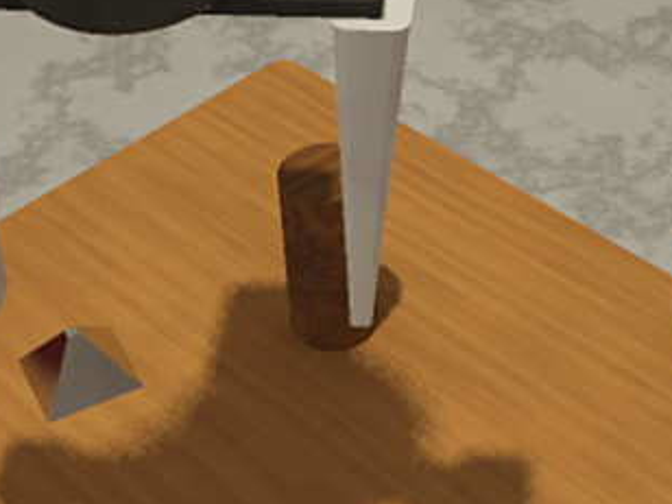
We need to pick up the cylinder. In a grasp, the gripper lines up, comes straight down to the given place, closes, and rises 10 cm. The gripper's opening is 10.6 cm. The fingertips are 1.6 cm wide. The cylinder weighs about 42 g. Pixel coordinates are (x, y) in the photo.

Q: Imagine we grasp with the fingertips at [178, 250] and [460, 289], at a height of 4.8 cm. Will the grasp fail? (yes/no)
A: yes
